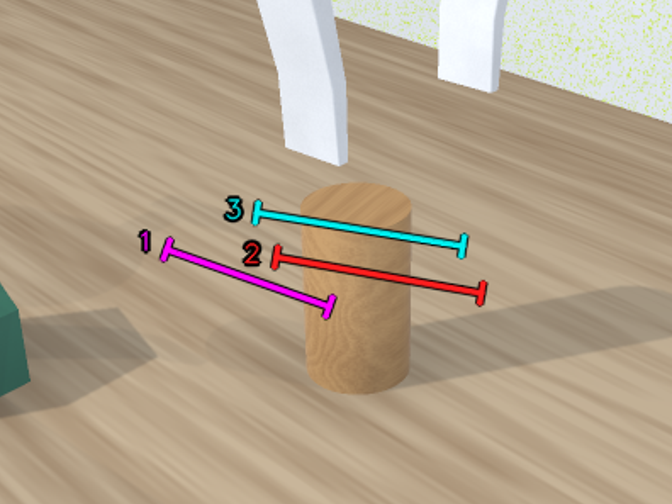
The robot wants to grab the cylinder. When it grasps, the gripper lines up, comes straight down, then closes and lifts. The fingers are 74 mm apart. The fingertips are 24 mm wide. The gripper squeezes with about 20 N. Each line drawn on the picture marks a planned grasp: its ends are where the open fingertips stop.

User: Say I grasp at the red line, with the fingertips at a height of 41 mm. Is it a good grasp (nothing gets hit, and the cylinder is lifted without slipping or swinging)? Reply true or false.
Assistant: true
